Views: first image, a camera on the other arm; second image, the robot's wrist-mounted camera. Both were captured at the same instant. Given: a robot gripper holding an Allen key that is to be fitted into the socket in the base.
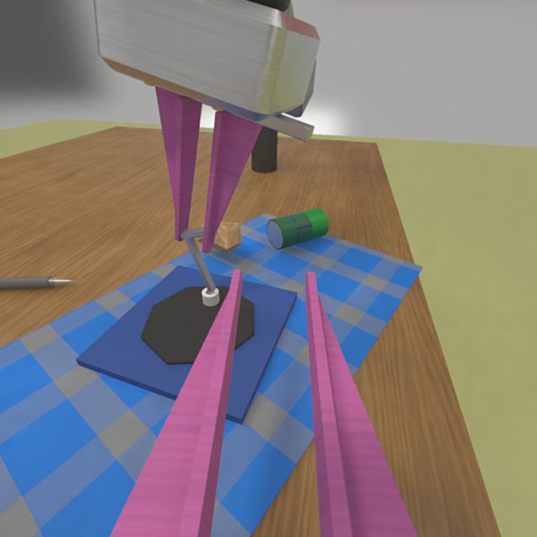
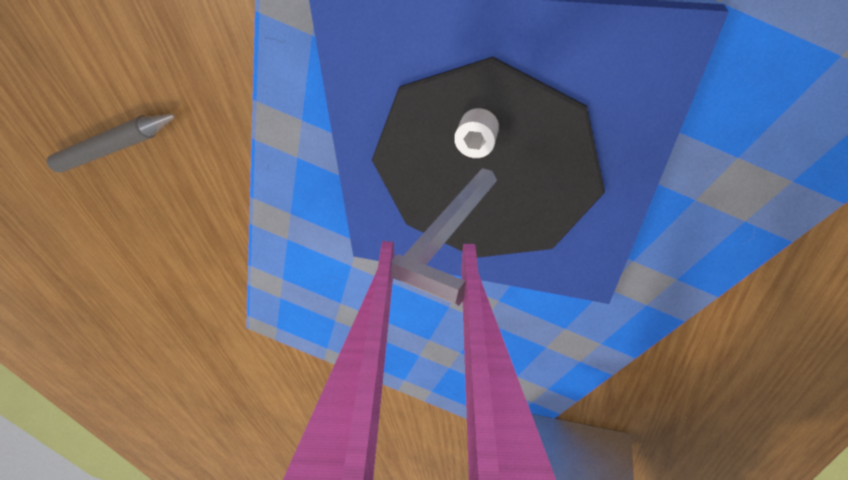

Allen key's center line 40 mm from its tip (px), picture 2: (418, 256)
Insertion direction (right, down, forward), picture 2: [0.26, -0.67, 0.70]
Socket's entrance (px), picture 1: (210, 291)
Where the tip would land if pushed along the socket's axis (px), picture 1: (213, 299)
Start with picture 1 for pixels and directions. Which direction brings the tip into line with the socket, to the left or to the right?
Left
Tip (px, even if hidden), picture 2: (487, 176)
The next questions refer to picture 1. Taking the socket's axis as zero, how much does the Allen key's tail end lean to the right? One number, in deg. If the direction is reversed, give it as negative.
-15
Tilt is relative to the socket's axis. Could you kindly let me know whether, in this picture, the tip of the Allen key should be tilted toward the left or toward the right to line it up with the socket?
The tip should be tilted toward the left.
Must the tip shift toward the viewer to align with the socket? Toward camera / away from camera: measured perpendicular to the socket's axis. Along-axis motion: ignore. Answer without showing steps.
No
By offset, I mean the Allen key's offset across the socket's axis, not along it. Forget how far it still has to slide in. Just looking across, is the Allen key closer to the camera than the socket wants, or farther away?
closer
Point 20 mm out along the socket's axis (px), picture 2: (461, 176)
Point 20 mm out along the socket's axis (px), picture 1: (207, 270)
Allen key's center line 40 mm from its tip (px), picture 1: (191, 241)
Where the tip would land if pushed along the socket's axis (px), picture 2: (492, 161)
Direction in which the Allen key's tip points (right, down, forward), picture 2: [0.53, -0.60, 0.60]
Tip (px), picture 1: (212, 289)
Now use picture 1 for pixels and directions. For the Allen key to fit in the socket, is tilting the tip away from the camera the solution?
Yes
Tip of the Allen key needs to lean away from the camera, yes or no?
Yes
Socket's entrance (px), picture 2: (474, 140)
